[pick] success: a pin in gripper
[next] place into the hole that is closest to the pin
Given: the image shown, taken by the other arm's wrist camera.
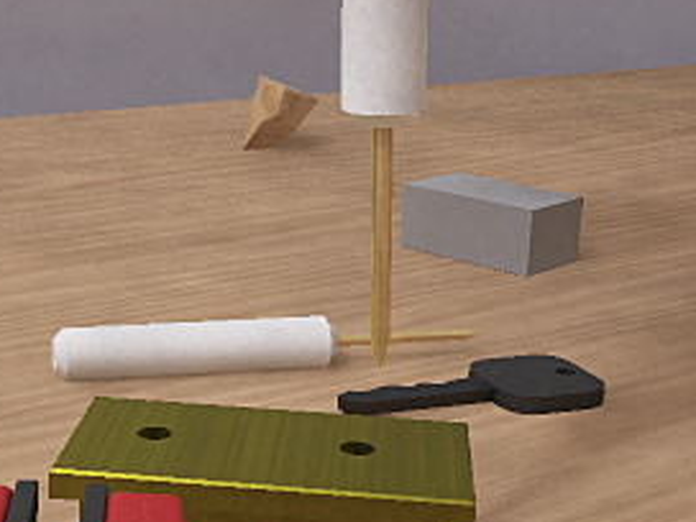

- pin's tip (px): x=379, y=367
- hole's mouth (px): x=357, y=448
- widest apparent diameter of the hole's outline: 35 px
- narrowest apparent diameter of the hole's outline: 14 px
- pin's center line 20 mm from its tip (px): x=381, y=224
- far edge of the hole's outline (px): x=357, y=441
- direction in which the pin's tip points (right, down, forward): [0.02, 0.95, 0.31]
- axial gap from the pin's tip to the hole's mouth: 11 mm
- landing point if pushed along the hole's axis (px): x=374, y=445
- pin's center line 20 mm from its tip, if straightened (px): x=388, y=223

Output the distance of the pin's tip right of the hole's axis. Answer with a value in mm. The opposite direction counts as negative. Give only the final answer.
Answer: 2

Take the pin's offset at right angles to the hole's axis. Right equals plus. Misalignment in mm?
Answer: 2 mm

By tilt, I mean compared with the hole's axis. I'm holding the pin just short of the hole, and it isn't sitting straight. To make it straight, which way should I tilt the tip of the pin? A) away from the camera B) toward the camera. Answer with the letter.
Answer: B

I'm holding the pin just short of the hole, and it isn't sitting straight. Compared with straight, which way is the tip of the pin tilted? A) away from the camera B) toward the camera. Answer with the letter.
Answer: A
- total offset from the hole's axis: 3 mm
